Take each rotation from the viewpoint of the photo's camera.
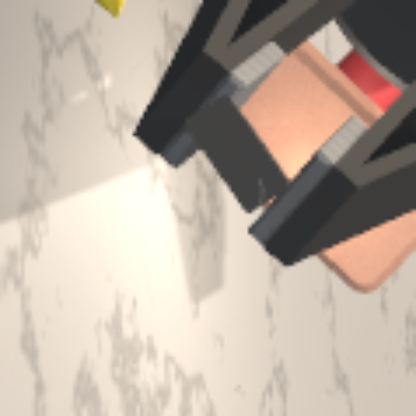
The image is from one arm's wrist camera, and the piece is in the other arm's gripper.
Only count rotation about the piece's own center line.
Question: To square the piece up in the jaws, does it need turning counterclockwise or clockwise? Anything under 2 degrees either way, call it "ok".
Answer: counterclockwise
